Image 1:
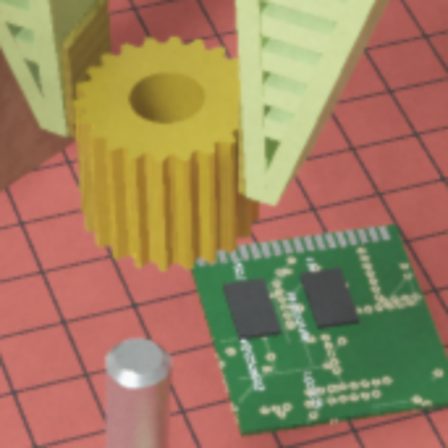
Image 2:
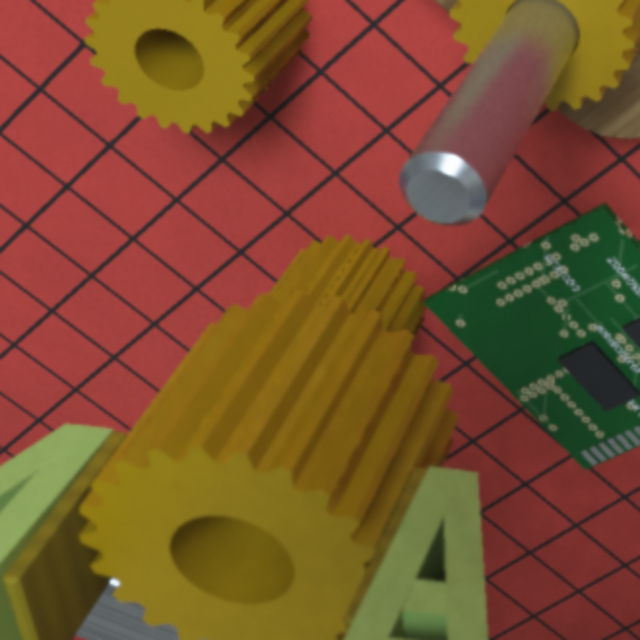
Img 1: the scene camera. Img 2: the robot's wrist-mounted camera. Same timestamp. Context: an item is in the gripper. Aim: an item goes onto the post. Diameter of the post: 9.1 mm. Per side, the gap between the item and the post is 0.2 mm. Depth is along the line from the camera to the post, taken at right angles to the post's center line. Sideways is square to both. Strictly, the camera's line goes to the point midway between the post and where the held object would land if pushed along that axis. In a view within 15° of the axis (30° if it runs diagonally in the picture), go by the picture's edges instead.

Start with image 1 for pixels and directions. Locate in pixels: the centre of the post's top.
(138, 356)
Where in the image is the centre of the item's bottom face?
(171, 206)
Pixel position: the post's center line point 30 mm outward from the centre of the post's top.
(140, 195)
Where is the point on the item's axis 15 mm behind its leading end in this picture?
(167, 120)
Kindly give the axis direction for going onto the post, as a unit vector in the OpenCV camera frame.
[0.00, 0.68, 0.74]
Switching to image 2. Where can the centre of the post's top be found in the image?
(438, 196)
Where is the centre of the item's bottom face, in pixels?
(326, 397)
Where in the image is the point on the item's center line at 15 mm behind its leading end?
(253, 524)
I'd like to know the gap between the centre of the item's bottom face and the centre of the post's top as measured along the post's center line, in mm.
24.4 mm
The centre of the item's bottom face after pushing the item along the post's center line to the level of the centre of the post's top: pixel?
(424, 236)
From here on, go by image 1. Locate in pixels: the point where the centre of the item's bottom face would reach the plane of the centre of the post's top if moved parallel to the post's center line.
(167, 335)
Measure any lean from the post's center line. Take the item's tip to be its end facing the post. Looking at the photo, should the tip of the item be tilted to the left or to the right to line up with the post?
To the left.
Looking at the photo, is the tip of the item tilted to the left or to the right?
To the right.
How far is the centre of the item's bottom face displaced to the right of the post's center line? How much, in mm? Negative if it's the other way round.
+4.0
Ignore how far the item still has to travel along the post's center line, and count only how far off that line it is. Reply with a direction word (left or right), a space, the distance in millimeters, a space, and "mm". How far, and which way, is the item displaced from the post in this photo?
right 4.0 mm
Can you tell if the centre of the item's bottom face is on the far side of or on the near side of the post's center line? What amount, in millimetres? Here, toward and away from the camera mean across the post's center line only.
Far side, 3.9 mm
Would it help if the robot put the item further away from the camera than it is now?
No
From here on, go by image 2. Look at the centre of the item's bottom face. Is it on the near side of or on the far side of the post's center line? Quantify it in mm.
Far side, 5.5 mm
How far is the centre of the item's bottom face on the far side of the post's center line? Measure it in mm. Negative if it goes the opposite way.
+5.5
